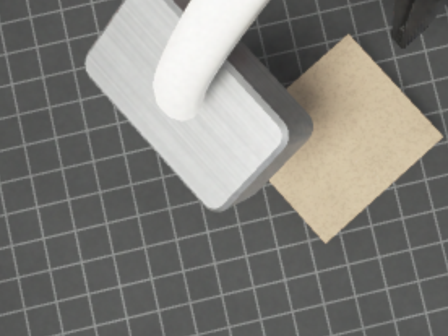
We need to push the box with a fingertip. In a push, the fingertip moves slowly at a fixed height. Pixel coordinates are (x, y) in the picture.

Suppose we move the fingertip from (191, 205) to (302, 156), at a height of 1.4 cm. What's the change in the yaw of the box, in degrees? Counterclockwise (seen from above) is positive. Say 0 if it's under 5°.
0
